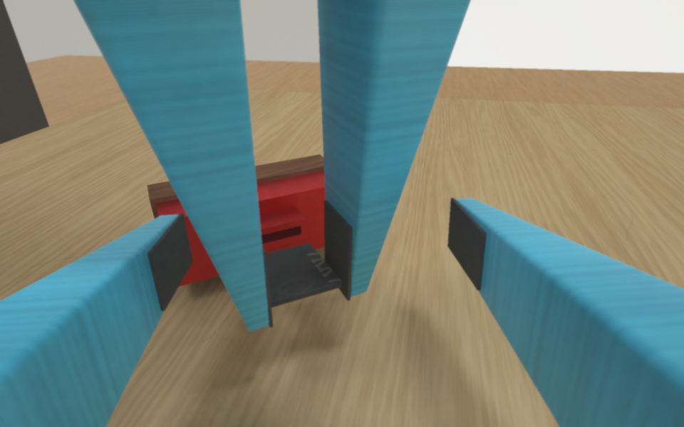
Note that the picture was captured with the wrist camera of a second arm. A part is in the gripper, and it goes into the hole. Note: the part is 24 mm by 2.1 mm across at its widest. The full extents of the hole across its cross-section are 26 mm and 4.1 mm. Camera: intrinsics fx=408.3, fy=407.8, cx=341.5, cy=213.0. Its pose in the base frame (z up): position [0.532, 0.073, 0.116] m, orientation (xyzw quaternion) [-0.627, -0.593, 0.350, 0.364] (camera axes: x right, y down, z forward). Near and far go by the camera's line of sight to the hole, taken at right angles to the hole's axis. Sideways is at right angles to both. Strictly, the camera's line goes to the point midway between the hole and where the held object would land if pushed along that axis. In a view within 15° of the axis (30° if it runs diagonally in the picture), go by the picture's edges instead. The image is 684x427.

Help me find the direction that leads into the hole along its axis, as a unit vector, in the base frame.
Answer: [-0.92, -0.39, 0.00]
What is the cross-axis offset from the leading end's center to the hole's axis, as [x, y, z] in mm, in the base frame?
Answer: [-0.1, 0.1, 0.0]
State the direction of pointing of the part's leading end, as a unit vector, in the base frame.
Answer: [-0.93, -0.35, -0.14]
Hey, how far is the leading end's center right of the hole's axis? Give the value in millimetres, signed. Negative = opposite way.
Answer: 0
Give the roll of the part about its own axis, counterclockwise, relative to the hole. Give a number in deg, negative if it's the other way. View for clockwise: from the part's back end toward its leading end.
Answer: 0
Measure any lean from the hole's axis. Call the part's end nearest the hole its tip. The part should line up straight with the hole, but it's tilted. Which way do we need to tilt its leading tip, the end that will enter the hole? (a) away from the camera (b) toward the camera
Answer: b
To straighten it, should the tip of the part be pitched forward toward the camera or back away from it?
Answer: The tip should be pitched forward toward the camera.
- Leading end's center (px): [278, 252]
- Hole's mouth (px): [270, 237]
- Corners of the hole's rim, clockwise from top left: [236, 241], [300, 225], [301, 234], [238, 250]
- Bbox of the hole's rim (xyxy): [236, 225, 301, 250]
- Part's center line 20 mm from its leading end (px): [294, 276]
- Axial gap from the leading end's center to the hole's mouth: 11 mm
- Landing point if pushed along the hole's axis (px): [269, 237]
